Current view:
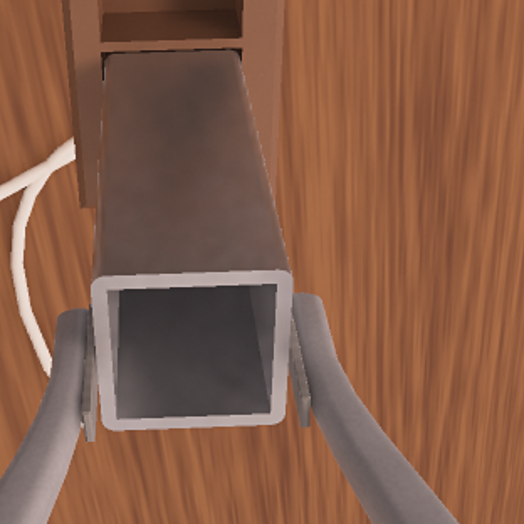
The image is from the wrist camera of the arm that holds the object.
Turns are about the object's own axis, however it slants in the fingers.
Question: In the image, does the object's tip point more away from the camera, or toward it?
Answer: away
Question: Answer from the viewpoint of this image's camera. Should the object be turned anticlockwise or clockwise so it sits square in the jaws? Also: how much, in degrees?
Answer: 3° anticlockwise
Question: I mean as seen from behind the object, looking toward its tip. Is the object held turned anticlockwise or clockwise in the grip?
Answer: clockwise
